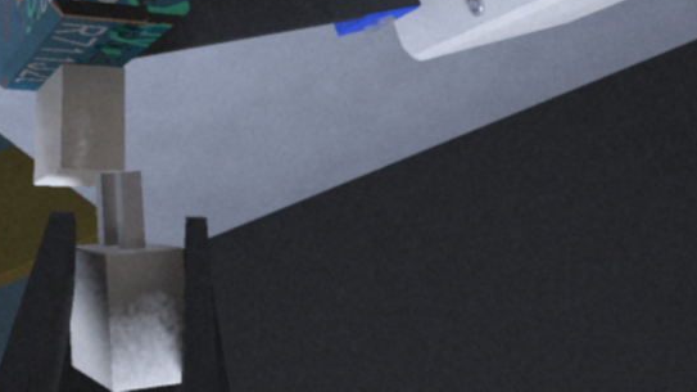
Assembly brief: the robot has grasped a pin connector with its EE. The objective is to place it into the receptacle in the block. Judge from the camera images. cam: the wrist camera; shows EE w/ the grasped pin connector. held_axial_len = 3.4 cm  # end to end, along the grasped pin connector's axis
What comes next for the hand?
Swing the pin connector's back end 3° to the left and 8° toward the viewer, pivoting on its tip. Shift the pin connector 2 mm away from the viewer. Then guide it straight in.

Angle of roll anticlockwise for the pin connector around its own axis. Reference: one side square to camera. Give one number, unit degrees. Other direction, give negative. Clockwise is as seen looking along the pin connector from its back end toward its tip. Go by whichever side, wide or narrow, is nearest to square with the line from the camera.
-17

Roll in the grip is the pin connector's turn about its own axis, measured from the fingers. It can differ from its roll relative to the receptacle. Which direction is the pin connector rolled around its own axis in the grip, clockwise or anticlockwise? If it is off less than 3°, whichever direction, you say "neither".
Clockwise
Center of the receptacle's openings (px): (119, 40)
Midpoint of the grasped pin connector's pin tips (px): (117, 172)
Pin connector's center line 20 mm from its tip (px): (123, 290)
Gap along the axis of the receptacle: 24 mm
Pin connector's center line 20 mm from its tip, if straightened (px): (116, 291)
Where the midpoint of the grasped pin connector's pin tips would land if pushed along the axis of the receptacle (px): (117, 37)
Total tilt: 9°
